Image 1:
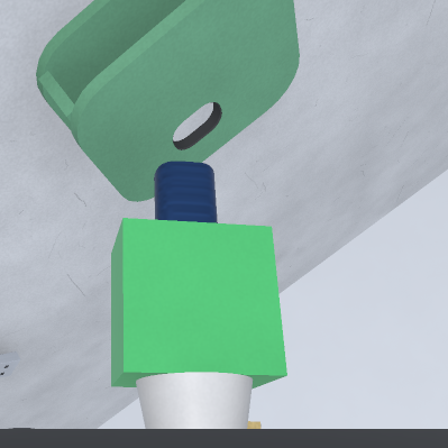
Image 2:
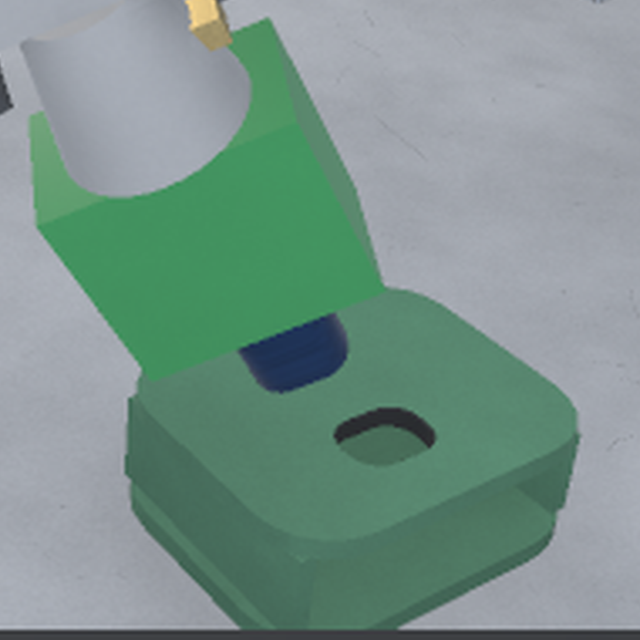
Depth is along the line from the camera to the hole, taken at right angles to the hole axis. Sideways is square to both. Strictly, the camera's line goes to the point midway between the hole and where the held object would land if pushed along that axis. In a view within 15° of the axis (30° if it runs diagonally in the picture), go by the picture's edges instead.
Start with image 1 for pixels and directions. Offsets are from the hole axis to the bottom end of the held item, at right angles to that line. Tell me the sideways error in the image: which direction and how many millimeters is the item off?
Left, 9.8 mm

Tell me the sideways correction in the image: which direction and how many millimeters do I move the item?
Right, 9.8 mm

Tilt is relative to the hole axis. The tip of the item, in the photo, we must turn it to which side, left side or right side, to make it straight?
left

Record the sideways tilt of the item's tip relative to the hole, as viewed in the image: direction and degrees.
Right, 31.2°

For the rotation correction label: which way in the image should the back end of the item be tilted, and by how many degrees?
Right, 31.2°

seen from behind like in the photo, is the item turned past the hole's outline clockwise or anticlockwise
clockwise

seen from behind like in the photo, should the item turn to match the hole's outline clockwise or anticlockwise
anticlockwise

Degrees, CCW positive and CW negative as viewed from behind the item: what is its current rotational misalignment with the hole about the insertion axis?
-29.8°

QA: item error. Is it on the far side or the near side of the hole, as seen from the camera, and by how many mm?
Near side, 9.0 mm
